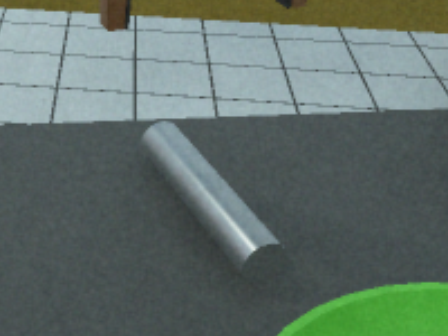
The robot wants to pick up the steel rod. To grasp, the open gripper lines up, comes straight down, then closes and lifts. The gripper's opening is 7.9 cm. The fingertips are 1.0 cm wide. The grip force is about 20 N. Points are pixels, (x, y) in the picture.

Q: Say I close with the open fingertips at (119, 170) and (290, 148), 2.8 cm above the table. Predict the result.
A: The fingers miss it, and close on air.
